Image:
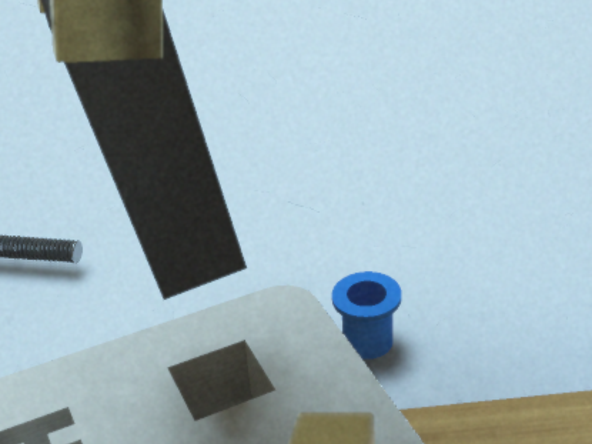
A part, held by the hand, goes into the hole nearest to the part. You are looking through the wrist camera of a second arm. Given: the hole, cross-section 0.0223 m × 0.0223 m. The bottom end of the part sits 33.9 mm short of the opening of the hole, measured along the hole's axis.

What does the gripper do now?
Tilt the part's back end 8 degrees right and 8 degrees to the far side, pivoting on its tip. Twist it 7 degrees counterclockwise, as seen from its back end. Move the part 2.0 mm right and 9.7 mm to the near side. Then push it straight in.
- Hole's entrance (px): x=220, y=378
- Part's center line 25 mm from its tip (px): x=170, y=188
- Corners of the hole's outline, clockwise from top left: x=167, y=367, x=244, y=339, x=276, y=390, x=194, y=421
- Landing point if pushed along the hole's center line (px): x=209, y=355
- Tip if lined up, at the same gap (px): x=207, y=279
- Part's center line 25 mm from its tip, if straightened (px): x=184, y=176
